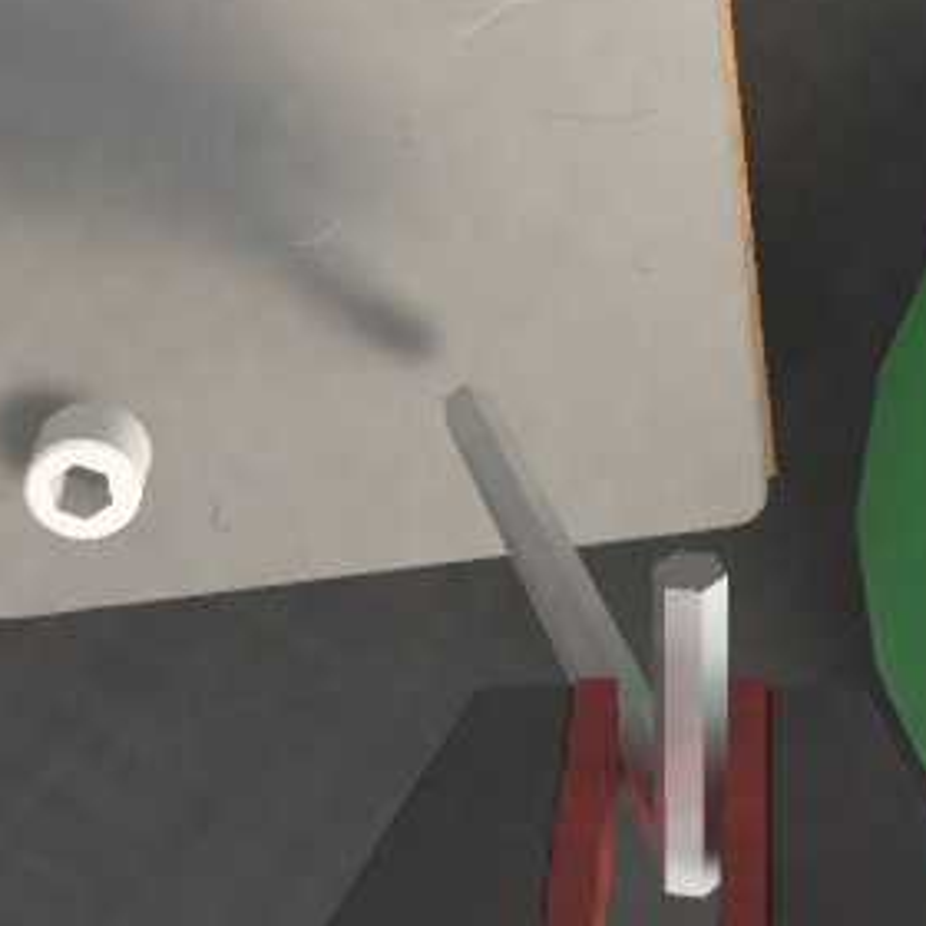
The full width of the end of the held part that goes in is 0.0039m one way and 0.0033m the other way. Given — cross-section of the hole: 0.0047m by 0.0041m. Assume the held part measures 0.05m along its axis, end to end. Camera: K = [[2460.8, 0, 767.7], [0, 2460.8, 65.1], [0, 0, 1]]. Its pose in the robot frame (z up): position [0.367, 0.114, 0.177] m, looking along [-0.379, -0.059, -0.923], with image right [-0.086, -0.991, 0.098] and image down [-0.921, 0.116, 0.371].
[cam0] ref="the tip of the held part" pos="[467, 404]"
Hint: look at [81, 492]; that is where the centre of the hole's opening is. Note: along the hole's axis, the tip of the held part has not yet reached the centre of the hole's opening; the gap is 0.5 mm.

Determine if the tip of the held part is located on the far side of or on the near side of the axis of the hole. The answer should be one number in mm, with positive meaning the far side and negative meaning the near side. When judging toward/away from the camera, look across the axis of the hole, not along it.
-11

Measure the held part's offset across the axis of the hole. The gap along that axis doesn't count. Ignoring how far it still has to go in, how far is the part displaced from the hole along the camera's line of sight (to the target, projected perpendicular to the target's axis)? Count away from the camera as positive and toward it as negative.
-11 mm

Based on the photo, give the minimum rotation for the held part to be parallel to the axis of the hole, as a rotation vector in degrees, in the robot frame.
[-15, 2, 0]

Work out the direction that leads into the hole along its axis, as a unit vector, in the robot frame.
[0.00, 0.00, -1.00]
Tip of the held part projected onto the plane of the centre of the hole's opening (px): [467, 401]
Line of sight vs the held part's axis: 32°

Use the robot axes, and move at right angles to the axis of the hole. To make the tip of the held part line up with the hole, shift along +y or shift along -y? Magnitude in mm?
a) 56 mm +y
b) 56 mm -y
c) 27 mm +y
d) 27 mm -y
c
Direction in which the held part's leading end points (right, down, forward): [-0.35, -0.36, 0.87]
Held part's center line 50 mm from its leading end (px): [700, 863]

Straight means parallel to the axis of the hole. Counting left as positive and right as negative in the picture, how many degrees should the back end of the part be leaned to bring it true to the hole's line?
15°

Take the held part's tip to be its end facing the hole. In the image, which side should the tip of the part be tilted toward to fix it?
Right
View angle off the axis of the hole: 33°

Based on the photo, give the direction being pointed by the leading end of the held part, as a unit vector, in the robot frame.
[0.03, 0.25, -0.97]

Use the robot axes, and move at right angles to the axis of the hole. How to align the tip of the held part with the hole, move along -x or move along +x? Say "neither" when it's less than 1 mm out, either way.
-x
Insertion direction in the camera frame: [-0.10, -0.37, 0.92]

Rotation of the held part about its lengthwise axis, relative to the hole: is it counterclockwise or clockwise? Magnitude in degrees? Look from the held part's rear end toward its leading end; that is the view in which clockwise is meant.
Clockwise, 6°
